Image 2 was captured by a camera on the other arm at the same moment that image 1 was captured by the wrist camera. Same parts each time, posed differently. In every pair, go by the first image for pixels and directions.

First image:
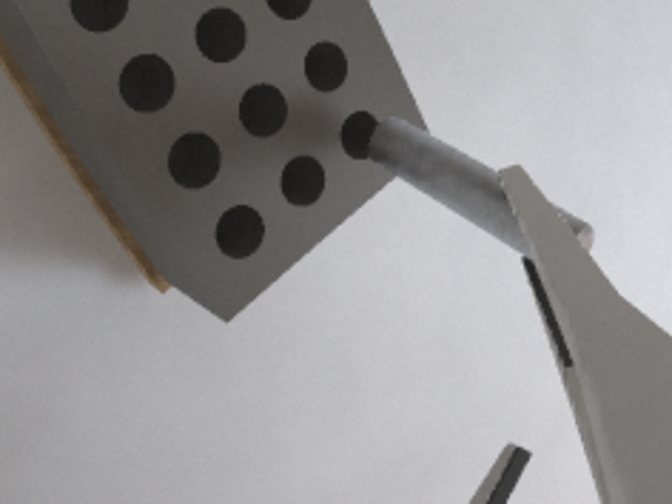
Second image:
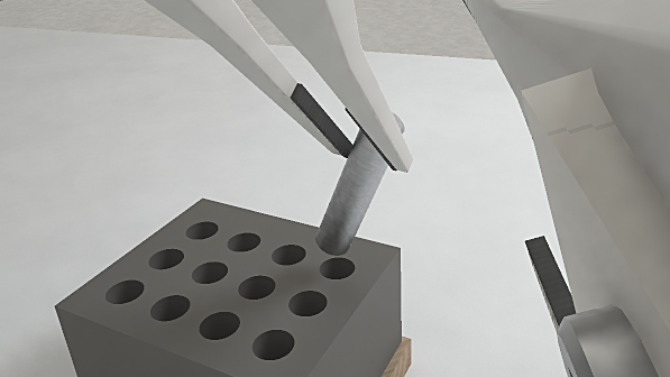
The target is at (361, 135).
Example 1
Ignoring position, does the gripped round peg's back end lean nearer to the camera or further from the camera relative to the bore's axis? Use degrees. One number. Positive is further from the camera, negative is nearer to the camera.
12.7
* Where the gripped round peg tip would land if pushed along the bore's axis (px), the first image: (356, 136)

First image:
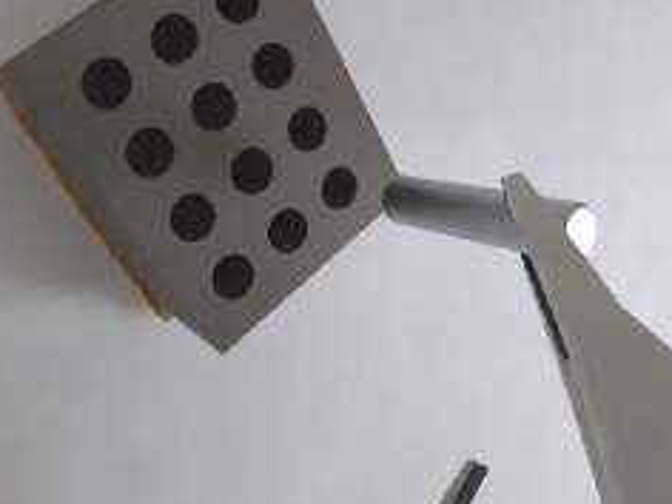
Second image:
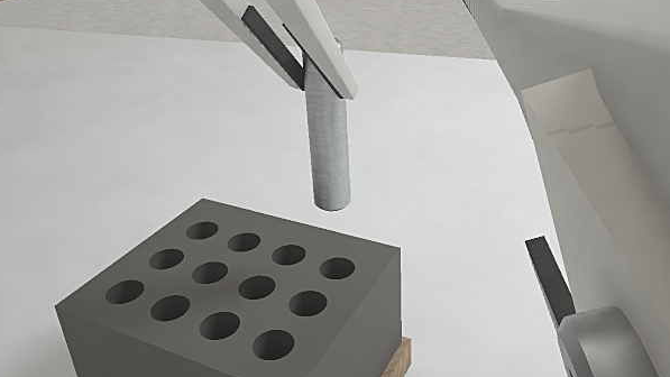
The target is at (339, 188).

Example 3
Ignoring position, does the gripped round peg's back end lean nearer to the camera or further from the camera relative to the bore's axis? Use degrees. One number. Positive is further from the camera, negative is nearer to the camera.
0.0
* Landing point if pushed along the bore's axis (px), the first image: (339, 188)

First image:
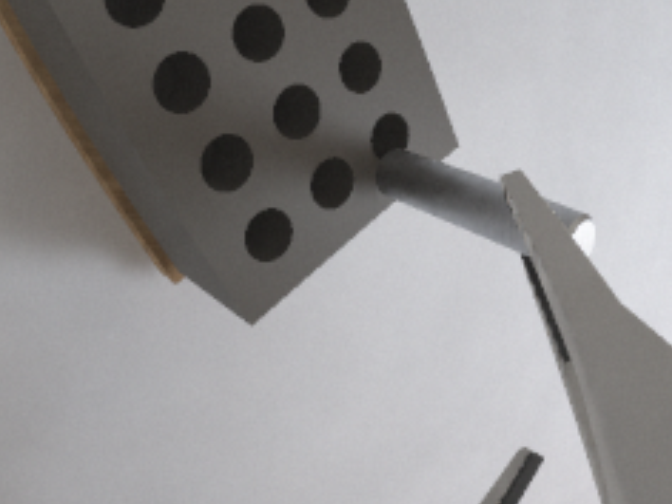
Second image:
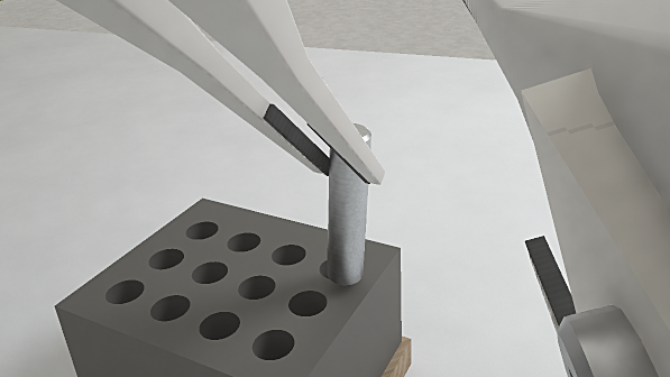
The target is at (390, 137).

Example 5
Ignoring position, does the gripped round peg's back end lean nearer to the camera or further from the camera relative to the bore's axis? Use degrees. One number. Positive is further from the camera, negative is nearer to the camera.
3.3
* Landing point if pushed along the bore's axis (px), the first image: (384, 169)

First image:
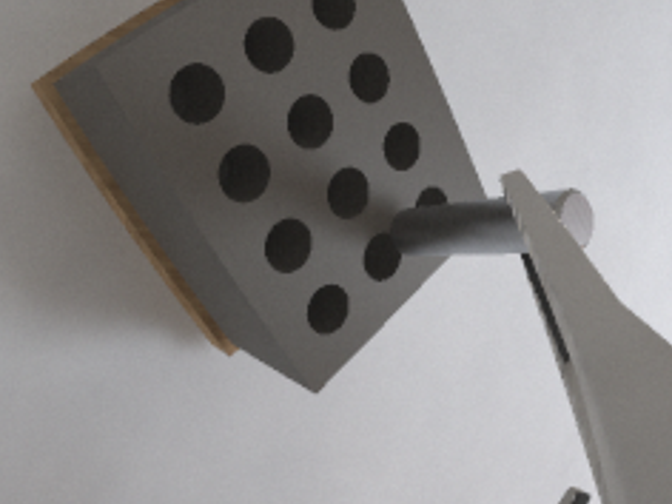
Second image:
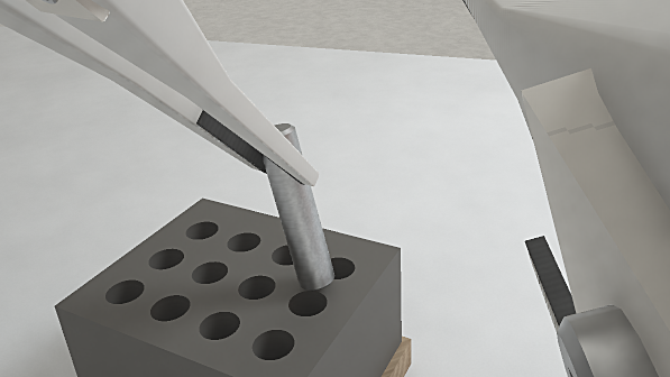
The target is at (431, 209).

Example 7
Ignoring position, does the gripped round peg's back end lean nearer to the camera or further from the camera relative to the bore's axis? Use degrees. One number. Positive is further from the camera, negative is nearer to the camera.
-7.8
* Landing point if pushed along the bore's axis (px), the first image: (403, 231)
